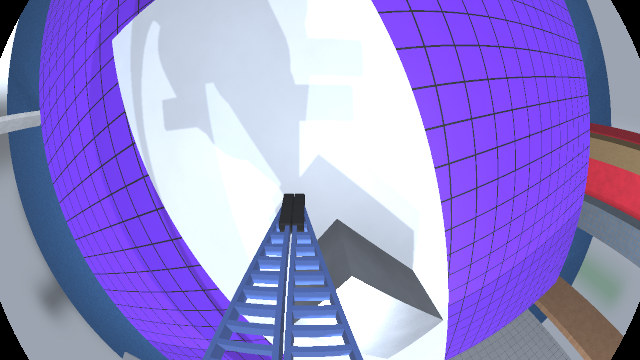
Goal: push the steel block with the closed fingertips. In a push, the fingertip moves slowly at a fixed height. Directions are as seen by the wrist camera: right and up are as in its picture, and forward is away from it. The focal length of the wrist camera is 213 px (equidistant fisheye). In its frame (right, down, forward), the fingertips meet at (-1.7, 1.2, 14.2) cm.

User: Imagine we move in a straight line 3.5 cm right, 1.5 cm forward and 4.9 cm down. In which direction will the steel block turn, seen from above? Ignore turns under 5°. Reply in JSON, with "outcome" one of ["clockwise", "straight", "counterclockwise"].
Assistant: {"outcome": "straight"}

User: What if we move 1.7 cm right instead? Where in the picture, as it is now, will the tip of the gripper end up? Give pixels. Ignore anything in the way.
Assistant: (319, 198)

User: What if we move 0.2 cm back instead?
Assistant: (294, 198)

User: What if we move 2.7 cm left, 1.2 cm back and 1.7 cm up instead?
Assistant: (250, 172)

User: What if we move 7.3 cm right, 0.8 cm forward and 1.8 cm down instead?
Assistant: (395, 221)
